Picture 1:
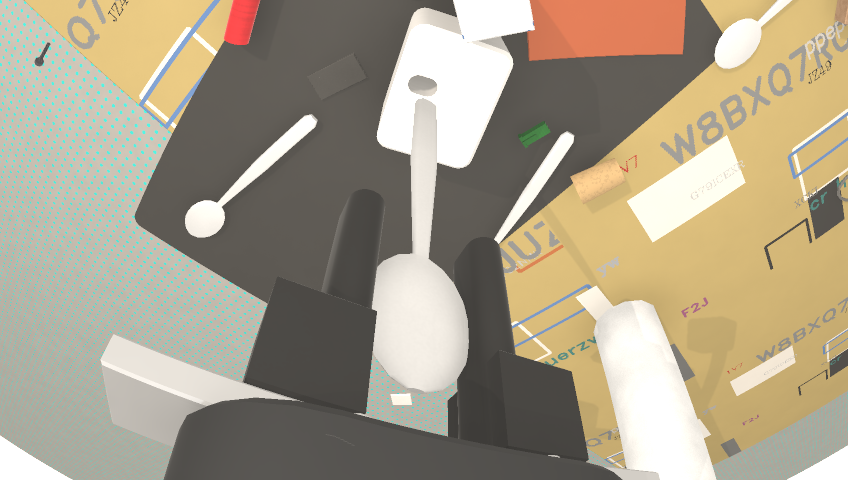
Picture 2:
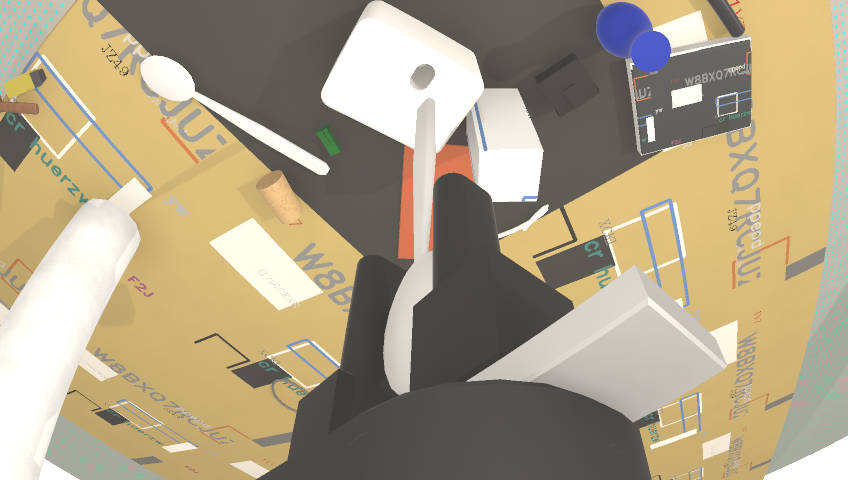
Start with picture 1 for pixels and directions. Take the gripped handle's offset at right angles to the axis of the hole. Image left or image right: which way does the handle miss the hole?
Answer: Image right
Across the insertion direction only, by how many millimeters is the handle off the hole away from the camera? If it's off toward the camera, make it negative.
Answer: -2.2 mm
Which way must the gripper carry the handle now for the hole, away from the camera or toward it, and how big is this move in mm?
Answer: Away from the camera, 2.2 mm.
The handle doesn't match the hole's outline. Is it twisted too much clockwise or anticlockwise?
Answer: clockwise
